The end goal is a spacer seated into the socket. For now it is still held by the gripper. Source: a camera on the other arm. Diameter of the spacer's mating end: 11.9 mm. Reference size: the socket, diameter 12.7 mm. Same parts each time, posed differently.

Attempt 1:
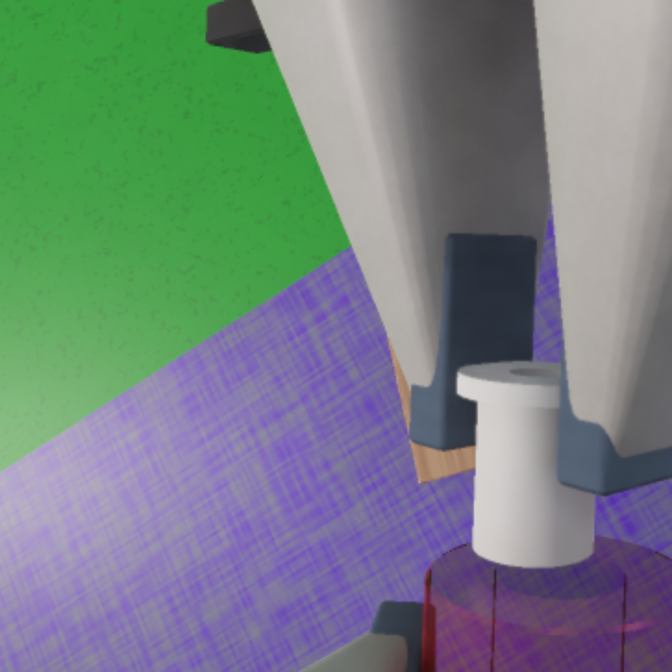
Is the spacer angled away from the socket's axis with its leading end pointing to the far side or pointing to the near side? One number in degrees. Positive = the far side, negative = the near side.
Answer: 0

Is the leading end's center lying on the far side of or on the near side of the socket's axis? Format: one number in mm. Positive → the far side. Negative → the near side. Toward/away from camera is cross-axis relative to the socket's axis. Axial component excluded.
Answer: 3.0
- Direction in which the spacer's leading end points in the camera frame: [-0.04, 1.00, -0.01]
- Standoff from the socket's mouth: 1.5 mm

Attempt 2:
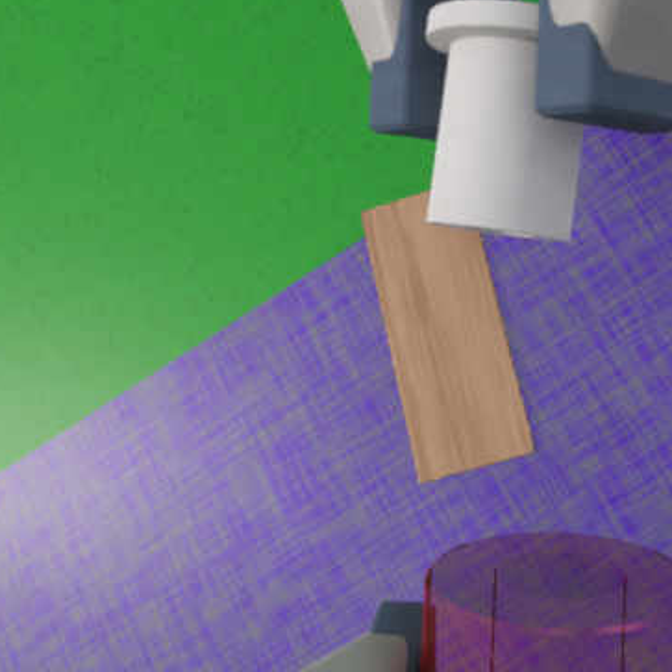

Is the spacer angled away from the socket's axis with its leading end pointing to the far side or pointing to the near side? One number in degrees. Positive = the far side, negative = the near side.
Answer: -2

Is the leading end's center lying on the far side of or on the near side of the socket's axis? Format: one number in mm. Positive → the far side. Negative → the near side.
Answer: -11.8
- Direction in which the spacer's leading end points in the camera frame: [-0.13, 0.99, -0.05]
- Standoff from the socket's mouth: 32.4 mm
